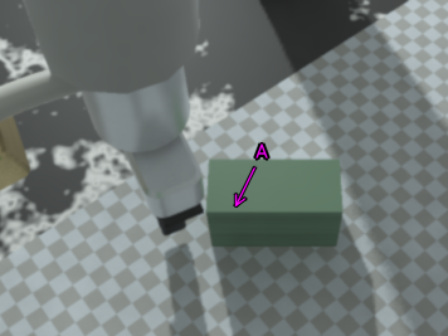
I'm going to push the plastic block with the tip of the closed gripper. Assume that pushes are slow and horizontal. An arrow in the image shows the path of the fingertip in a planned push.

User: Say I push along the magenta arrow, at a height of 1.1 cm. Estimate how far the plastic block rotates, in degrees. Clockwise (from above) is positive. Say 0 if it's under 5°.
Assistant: -28
